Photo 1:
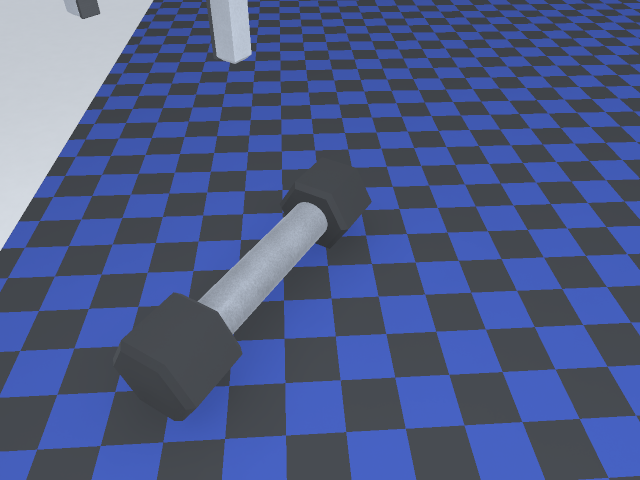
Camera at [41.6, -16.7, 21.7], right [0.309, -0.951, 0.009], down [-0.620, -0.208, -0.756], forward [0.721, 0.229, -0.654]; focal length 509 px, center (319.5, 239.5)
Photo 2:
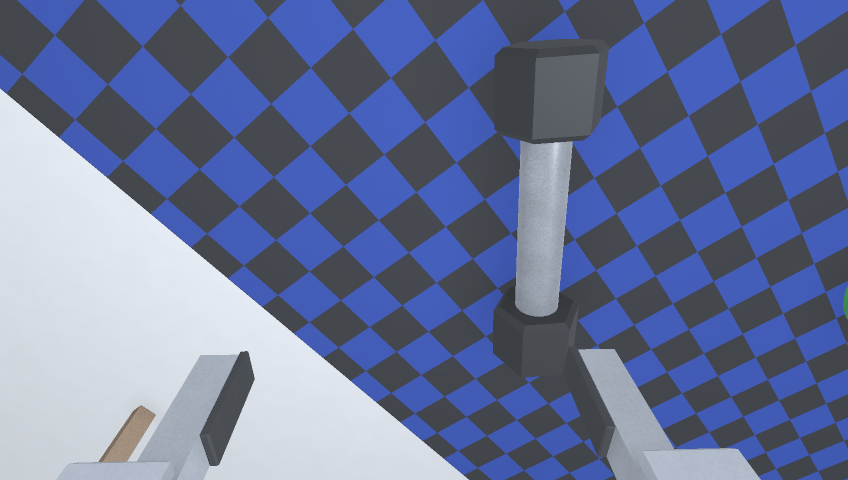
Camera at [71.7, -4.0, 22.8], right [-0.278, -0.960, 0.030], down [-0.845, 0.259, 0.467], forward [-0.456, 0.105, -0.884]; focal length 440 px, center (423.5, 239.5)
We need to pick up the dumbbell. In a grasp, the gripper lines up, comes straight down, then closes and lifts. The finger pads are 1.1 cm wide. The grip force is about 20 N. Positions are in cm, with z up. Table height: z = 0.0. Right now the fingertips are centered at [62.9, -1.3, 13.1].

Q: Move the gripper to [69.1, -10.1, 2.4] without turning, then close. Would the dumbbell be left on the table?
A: Yes

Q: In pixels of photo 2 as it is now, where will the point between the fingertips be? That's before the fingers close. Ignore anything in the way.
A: [566, 25]
